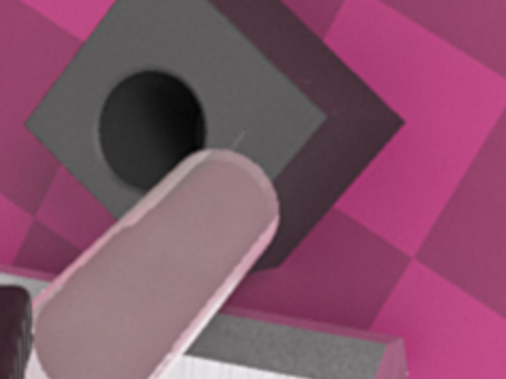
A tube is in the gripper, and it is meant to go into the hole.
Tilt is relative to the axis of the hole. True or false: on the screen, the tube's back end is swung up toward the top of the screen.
False
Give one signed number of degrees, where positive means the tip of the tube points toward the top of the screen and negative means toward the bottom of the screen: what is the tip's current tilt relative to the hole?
16
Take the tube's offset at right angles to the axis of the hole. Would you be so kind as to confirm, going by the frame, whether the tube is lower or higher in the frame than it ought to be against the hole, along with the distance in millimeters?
Lower, 13 mm
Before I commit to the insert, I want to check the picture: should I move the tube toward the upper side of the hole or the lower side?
Move it toward the upper side in the picture.
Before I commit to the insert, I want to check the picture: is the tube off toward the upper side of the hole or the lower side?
It's off toward the lower side in the picture.
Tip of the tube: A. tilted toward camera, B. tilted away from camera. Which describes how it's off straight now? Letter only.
B
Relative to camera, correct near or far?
Far
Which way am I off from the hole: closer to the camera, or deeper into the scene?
Closer to the camera.
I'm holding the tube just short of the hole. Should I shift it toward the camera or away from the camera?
I should shift it away from the camera.
